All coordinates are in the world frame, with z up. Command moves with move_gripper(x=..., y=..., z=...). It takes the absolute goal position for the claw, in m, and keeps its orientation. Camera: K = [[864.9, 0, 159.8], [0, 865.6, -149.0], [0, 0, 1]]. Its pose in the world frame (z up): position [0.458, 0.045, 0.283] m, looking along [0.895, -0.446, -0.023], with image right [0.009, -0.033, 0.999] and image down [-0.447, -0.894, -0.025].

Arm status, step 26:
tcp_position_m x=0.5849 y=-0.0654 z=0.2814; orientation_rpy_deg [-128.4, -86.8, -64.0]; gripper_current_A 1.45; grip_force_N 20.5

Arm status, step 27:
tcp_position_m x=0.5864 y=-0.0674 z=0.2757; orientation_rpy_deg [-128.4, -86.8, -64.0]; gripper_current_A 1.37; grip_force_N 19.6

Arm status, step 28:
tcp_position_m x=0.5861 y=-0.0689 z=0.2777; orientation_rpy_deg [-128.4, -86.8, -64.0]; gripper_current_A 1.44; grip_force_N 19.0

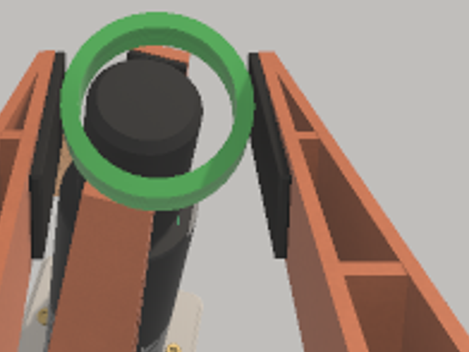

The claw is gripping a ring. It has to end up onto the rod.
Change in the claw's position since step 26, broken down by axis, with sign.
x=0.0012 y=-0.0035 z=-0.0037
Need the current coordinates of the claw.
x=0.5861 y=-0.0689 z=0.2777
